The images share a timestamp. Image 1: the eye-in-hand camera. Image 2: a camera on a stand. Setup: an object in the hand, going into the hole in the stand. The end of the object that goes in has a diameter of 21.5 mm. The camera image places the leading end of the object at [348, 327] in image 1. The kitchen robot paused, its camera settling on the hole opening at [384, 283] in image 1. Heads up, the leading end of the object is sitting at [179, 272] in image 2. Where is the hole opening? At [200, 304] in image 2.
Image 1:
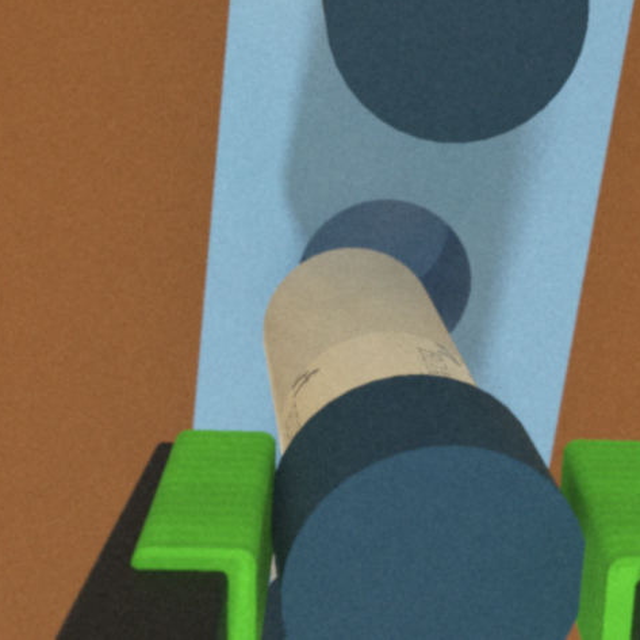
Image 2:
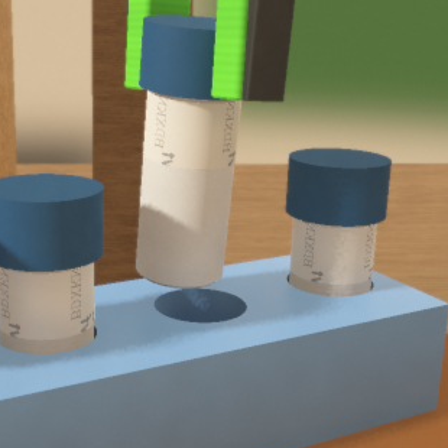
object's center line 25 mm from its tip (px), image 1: [376, 409]
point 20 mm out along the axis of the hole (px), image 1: [395, 341]
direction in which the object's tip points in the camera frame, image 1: [-0.18, -0.31, 0.93]
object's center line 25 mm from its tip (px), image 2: [187, 175]
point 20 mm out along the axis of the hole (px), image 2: [202, 226]
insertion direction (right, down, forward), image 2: [-0.02, 0.96, 0.28]
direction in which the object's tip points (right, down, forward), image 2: [-0.07, 0.94, 0.34]
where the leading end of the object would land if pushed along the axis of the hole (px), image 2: [178, 300]
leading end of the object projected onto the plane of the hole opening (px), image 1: [345, 306]
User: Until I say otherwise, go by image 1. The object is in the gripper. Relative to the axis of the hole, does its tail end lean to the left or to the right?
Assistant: right
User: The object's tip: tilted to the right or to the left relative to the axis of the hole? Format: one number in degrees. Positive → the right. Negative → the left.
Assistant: -5
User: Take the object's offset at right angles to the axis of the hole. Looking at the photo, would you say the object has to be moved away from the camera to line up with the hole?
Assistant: No
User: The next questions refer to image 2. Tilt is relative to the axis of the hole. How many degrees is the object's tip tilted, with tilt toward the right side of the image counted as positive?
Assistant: -3°
